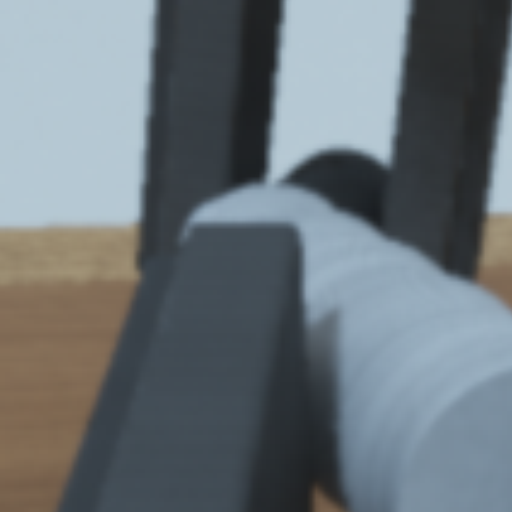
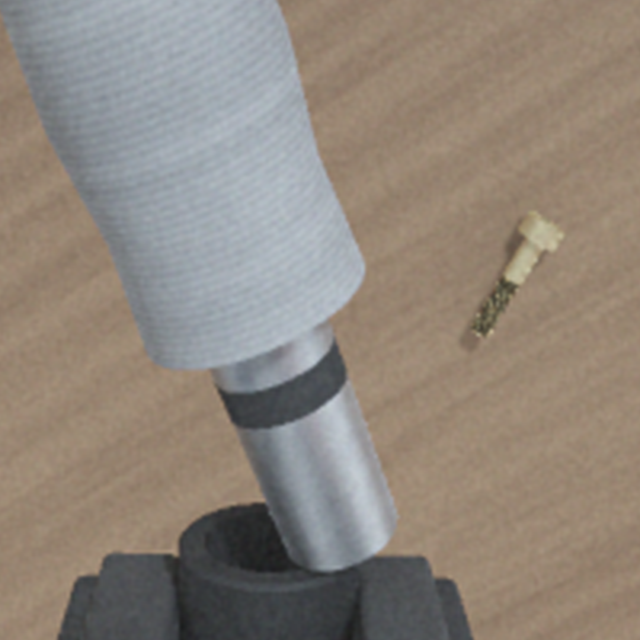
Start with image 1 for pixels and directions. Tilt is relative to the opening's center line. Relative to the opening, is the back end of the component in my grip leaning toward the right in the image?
Yes
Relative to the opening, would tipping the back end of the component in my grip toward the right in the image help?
No
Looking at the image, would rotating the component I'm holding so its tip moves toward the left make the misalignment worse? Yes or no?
Yes
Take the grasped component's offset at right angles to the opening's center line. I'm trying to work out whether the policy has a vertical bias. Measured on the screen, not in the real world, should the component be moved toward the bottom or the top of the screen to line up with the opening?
Bottom
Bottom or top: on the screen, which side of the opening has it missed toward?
top
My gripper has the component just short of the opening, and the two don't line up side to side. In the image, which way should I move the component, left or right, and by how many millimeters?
Right, 5 mm
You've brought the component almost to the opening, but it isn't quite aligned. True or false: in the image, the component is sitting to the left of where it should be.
True
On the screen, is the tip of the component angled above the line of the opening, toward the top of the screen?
No
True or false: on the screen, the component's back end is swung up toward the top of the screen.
True
